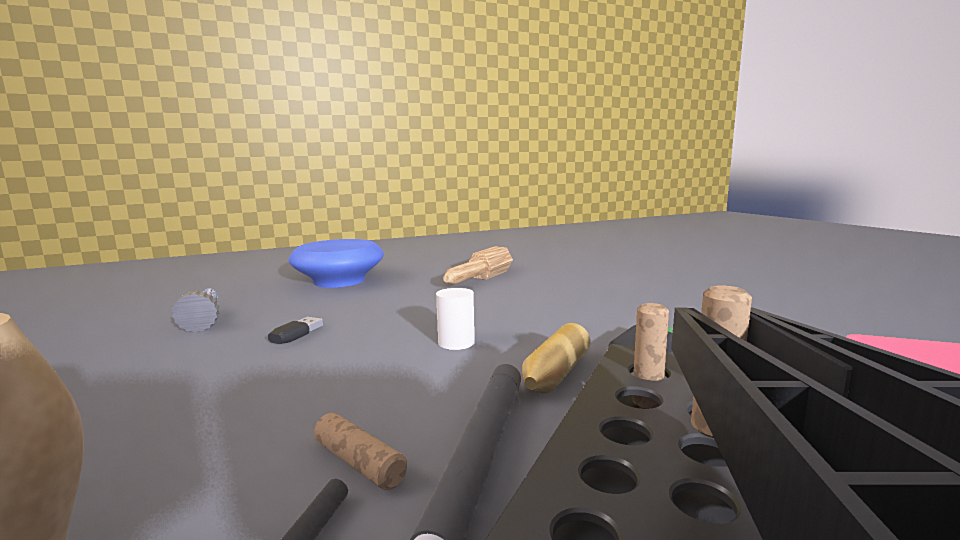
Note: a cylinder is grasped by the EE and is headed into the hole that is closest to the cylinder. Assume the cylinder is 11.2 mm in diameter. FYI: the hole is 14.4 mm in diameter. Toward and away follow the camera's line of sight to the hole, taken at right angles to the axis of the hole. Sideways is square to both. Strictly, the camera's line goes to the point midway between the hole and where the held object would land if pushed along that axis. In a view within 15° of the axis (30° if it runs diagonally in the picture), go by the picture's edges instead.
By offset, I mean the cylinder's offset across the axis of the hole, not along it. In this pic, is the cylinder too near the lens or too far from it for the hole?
Too near

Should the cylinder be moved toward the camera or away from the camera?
away from the camera

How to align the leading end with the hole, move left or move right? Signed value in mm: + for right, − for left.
-0.5

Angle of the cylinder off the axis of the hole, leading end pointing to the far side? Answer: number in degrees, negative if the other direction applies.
0
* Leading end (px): [712, 429]
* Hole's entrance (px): [708, 449]
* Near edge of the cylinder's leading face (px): [711, 437]
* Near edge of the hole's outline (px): [707, 463]
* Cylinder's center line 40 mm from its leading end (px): [727, 290]
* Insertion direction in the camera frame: [0.02, 0.97, 0.23]
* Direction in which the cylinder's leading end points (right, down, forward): [0.02, 0.97, 0.24]

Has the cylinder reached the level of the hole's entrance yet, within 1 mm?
No
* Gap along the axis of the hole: 6.8 mm
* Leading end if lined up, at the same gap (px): [710, 427]
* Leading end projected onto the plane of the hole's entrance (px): [710, 451]
